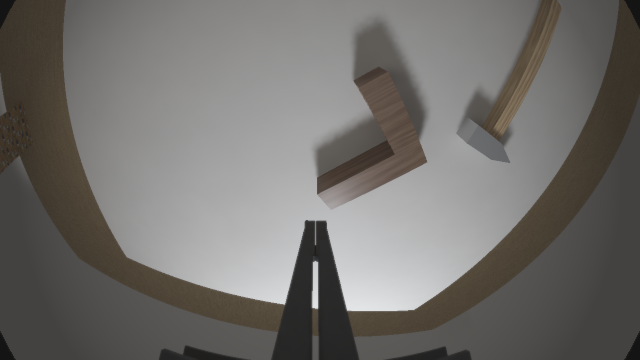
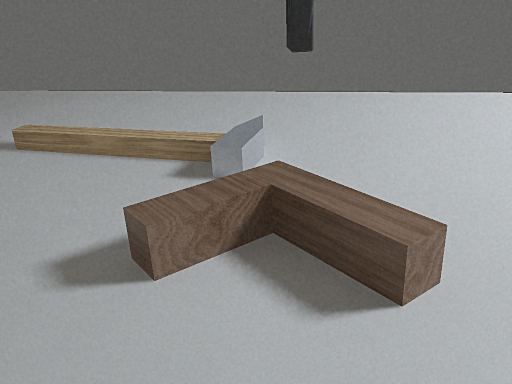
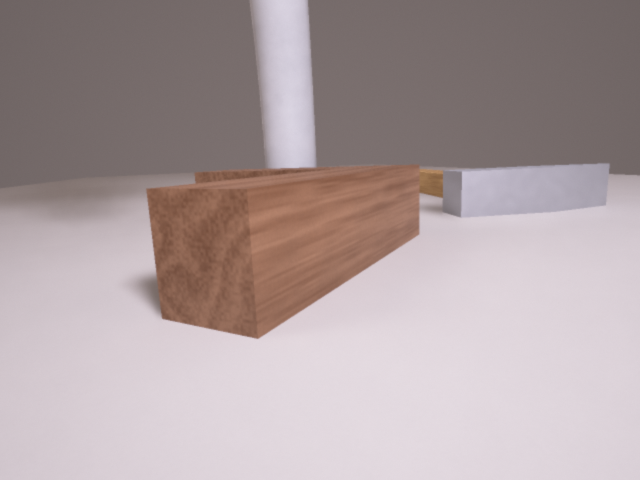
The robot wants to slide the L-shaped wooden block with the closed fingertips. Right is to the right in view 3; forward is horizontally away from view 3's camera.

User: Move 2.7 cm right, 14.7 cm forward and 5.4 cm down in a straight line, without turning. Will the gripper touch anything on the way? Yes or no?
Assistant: No
